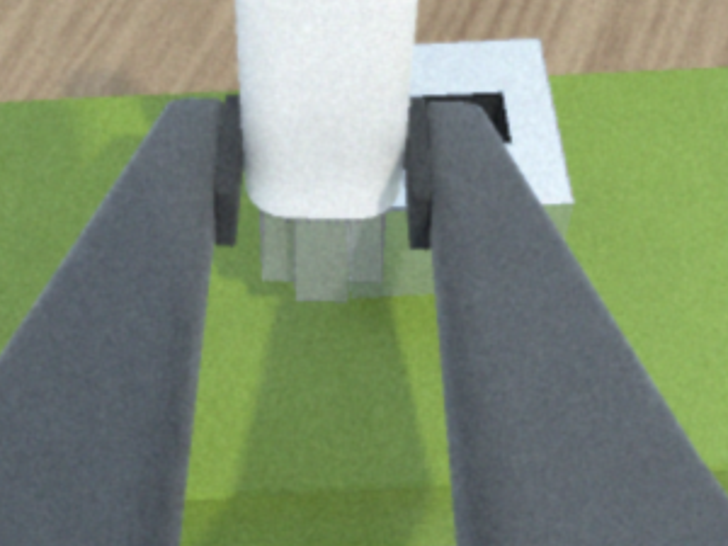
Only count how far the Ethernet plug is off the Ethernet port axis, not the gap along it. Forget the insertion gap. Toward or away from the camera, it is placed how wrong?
Too much toward the camera
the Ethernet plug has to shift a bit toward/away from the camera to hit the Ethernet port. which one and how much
away, 21.5 mm
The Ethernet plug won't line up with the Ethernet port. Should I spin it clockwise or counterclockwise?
Spin it 5° counterclockwise.
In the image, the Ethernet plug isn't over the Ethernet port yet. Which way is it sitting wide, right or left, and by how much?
Left, 12.3 mm
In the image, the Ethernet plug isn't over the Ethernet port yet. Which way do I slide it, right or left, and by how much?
Right, 12.3 mm
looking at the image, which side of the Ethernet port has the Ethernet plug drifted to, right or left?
left
